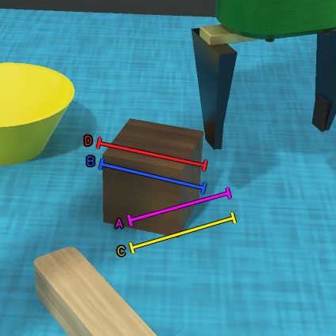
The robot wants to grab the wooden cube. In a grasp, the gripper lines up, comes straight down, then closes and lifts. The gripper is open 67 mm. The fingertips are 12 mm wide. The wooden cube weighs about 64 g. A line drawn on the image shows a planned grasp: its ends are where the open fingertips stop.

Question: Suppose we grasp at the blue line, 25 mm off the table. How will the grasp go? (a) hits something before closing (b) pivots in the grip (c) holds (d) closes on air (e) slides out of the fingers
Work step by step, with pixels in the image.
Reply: Open fingertips: (101, 164) and (203, 188)
Way in: clear.
The fingers overlap it by 23 mm from their tips.
Width at the pads: 47 mm
Once gripped, the pads press on it head-on.
Weight: about 64 g
Center of mass: (153, 176), 1 mm horizontally from the middle of where it's gripped
The pads can hold that.
Answer: c
